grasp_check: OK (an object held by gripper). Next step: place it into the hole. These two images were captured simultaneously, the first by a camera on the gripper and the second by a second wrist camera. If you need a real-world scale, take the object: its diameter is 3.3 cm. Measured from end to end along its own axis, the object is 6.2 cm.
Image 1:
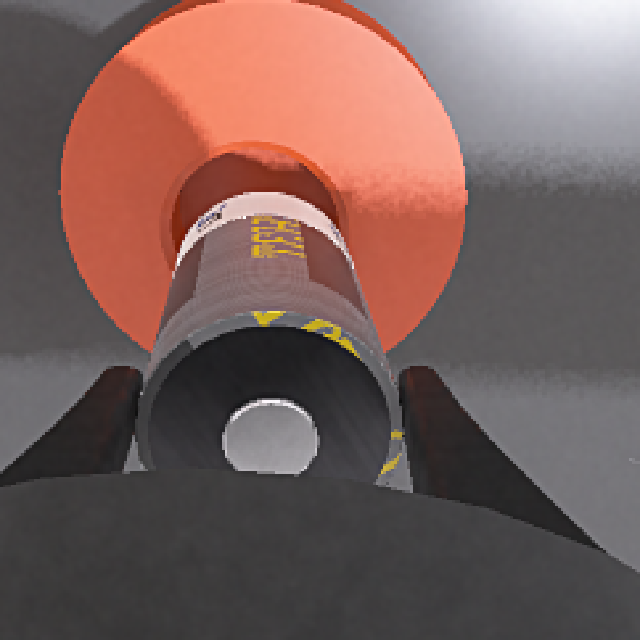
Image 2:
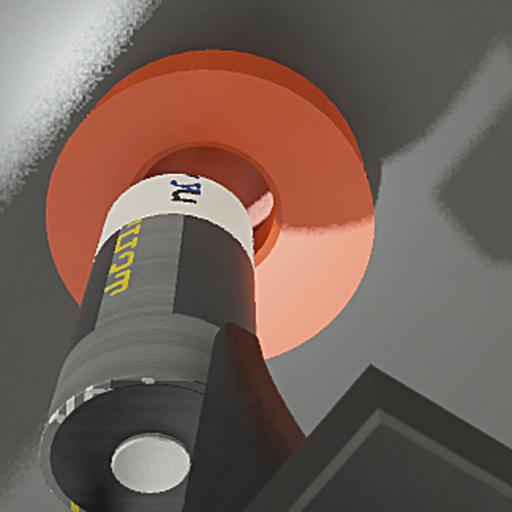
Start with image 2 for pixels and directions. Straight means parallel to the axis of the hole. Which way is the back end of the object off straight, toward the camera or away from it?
Away from the camera, by 5°.
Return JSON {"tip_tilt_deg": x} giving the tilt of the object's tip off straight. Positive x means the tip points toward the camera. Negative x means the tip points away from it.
{"tip_tilt_deg": 5}
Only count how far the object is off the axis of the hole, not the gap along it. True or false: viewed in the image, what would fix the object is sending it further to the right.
True
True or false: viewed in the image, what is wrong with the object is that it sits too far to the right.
False
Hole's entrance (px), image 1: (254, 236)
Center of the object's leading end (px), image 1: (264, 279)
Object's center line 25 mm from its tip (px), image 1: (266, 328)
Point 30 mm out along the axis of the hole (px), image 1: (245, 304)
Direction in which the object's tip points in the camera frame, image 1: [-0.06, -0.45, 0.89]
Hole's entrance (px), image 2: (204, 214)
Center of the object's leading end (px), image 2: (179, 237)
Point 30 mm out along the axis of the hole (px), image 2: (189, 277)
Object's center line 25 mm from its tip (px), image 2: (170, 308)
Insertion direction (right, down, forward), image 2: [-0.04, -0.32, 0.95]
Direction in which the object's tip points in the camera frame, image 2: [-0.10, -0.42, 0.90]
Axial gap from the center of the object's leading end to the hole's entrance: 12.3 mm
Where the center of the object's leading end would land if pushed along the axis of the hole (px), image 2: (186, 214)
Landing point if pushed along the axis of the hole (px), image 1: (267, 253)
